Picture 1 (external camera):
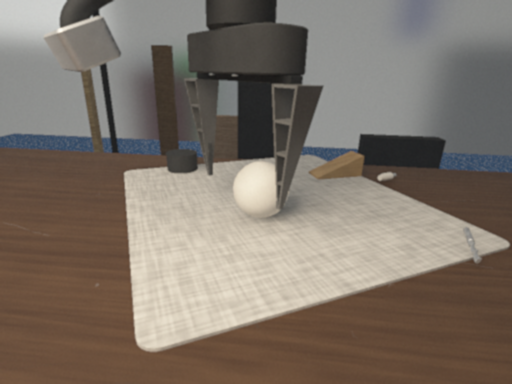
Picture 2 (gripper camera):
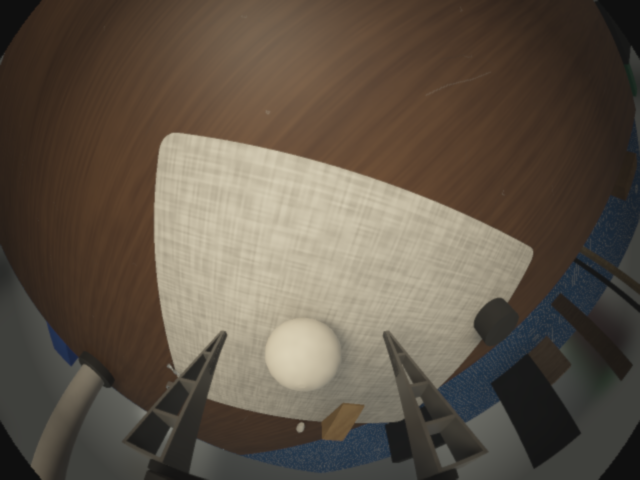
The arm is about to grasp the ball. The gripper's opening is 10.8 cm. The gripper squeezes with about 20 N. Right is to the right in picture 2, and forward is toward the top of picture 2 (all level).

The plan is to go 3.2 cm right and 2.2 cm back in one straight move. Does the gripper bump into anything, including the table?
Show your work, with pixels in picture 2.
Path of the gripper's tip: (303, 336) to (348, 355)
Height above the table: 3.4 cm to 3.4 cm
After 3.1 cm, a finger hits the ball at (265, 354).
Answer: Yes.
